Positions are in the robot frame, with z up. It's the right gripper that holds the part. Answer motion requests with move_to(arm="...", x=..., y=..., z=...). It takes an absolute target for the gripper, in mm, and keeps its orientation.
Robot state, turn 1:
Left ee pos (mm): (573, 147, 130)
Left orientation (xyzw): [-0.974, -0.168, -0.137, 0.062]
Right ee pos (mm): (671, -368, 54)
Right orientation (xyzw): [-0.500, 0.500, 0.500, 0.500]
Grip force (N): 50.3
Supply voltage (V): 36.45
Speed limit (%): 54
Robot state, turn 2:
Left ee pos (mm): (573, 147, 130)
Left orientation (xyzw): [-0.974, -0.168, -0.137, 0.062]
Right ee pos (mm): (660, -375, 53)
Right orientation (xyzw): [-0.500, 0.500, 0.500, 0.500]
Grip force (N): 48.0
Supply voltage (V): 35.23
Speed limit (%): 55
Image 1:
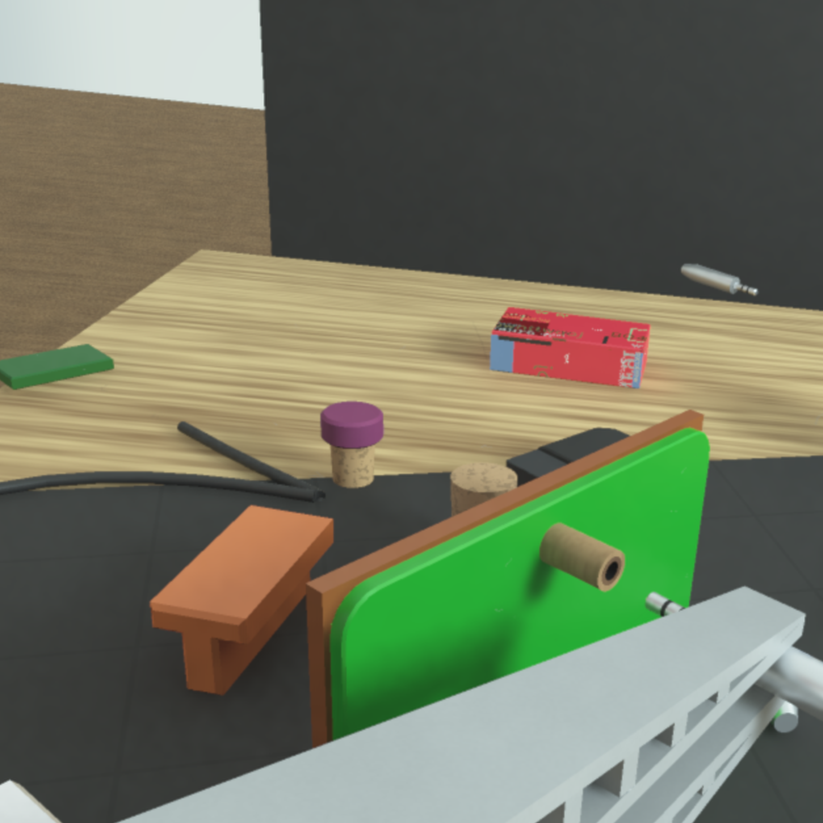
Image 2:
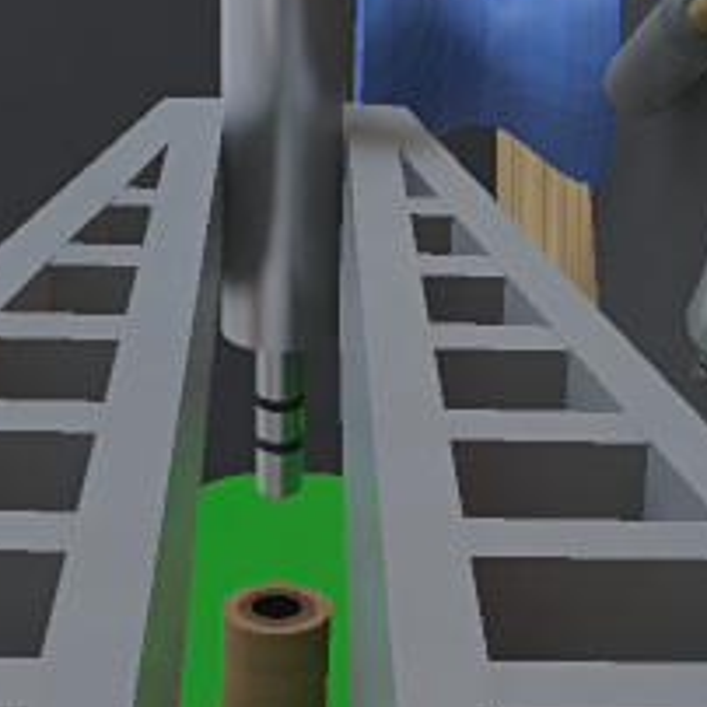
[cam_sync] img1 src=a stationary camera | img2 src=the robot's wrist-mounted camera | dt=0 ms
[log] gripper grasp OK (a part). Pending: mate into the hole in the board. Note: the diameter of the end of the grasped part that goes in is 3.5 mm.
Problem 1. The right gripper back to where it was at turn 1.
move_to(arm="right", x=671, y=-368, z=54)
